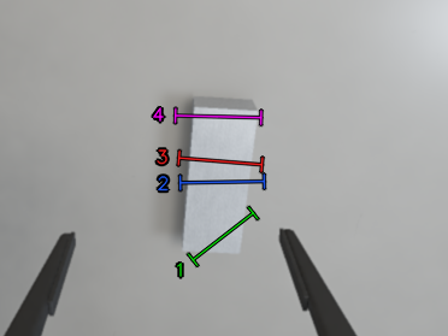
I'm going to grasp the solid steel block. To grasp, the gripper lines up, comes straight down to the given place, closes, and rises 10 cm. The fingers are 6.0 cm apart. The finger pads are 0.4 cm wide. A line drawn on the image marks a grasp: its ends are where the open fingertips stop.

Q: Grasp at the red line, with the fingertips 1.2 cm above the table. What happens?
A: It's held firmly, and lifts cleanly.
